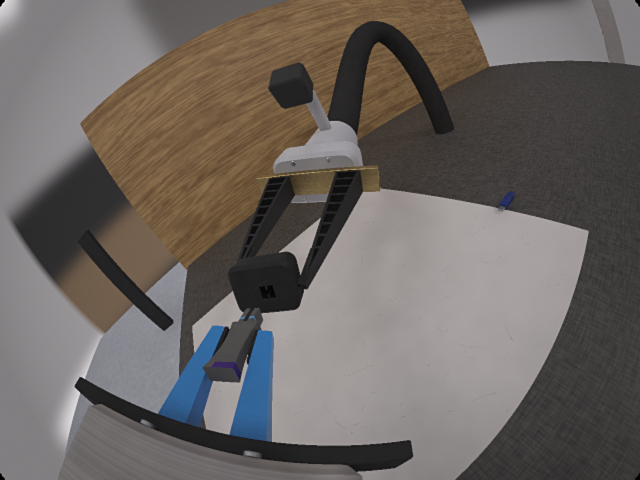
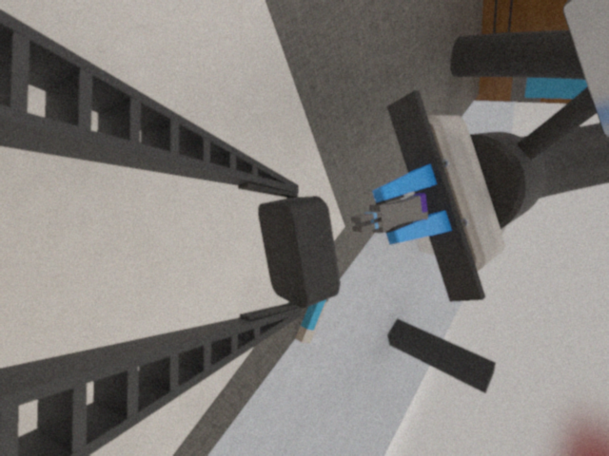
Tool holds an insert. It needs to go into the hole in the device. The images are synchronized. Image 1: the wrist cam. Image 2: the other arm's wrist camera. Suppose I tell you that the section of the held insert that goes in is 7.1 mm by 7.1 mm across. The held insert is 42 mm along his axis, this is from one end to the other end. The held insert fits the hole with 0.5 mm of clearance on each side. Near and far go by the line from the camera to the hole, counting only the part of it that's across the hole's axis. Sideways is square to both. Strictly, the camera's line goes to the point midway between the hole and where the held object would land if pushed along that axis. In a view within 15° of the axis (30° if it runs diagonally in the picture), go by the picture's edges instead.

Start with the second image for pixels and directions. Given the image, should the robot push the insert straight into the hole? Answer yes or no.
Yes. It's lined up and straight, so push it straight in.

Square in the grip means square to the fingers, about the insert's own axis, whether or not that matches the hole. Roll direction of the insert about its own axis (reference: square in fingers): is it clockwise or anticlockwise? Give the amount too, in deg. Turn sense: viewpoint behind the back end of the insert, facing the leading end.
12 deg anticlockwise
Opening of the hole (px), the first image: (267, 292)
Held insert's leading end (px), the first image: (254, 314)
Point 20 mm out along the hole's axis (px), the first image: (256, 310)
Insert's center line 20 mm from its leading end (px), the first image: (240, 338)
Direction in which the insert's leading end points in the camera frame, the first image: [0.08, -0.27, 0.96]
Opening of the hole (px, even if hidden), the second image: (312, 236)
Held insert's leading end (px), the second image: (356, 224)
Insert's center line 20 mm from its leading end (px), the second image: (389, 215)
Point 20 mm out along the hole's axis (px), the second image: (350, 225)
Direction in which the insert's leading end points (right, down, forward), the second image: [-0.85, 0.22, -0.48]
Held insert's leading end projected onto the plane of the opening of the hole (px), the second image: (312, 236)
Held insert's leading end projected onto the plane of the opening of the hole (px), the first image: (267, 292)
